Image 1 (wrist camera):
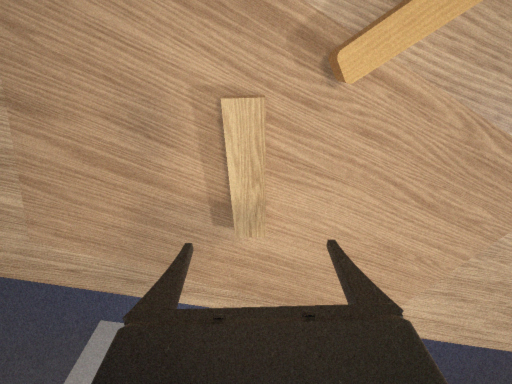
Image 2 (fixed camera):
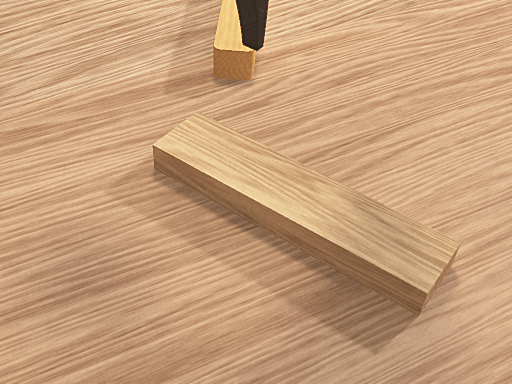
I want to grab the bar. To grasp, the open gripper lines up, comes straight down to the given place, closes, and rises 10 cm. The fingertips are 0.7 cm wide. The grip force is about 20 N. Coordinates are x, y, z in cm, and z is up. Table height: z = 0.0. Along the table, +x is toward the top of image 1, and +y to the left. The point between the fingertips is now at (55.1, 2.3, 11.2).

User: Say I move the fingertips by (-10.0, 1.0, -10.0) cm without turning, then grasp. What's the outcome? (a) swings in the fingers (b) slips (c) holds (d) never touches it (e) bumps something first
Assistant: d

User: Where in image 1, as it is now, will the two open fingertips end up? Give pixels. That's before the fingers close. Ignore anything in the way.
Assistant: (216, 242) and (281, 240)

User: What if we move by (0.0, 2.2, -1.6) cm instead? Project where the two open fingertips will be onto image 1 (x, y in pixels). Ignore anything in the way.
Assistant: (165, 229) and (287, 225)

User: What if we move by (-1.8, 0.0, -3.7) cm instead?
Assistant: (207, 227) and (309, 224)
